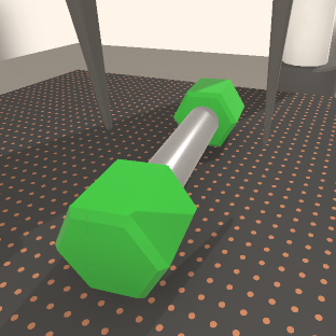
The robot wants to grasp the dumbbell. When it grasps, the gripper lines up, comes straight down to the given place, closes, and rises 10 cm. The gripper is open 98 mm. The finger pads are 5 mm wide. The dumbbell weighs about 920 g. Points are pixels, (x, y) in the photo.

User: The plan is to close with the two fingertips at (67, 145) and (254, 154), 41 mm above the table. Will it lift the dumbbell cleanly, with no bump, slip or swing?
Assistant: No
